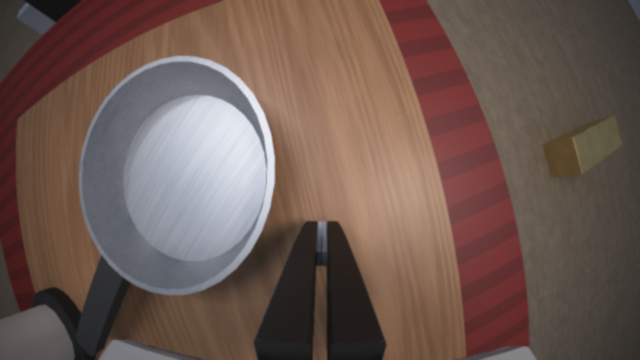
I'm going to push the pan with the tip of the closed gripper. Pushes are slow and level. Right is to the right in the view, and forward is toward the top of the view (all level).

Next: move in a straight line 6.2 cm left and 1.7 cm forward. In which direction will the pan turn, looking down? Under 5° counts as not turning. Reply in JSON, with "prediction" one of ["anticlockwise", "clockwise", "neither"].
{"prediction": "neither"}
